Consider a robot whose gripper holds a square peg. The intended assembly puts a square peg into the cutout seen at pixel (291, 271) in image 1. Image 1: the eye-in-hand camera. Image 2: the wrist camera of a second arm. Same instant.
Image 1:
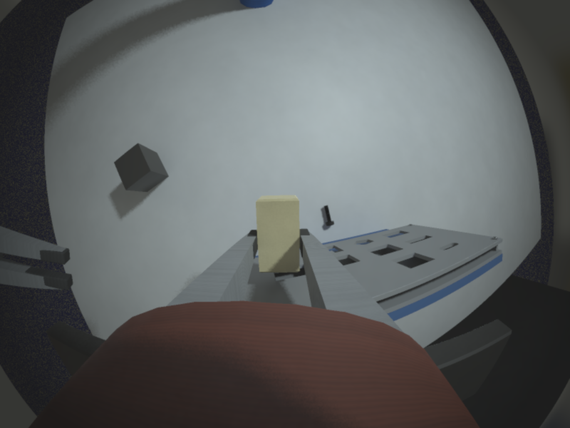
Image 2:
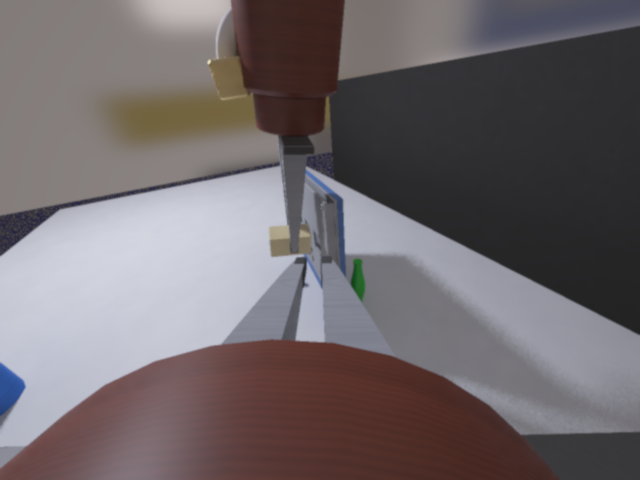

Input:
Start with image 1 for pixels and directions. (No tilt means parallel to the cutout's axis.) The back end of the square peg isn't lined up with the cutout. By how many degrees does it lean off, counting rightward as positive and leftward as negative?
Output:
+7.4°
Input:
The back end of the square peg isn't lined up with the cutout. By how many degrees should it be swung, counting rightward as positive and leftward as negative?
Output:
-7.4°
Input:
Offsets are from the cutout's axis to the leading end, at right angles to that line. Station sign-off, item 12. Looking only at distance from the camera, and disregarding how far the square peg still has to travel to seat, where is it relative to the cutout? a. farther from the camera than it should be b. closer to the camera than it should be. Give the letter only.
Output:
b
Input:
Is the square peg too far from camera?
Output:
No
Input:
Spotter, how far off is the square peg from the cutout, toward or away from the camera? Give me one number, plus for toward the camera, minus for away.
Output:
+14.6 mm
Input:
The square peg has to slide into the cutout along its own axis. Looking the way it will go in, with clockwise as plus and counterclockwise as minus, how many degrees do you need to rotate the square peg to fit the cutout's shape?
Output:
-8.5°
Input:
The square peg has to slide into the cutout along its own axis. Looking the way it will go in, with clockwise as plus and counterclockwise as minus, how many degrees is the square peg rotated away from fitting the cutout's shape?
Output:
+8.5°
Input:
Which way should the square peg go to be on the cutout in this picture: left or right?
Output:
right
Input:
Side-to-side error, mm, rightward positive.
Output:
-7.0 mm
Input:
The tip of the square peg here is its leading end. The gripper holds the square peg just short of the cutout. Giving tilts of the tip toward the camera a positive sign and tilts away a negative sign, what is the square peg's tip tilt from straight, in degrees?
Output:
-6.0°
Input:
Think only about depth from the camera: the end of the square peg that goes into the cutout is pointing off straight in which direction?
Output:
Away from the camera
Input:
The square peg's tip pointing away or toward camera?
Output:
away
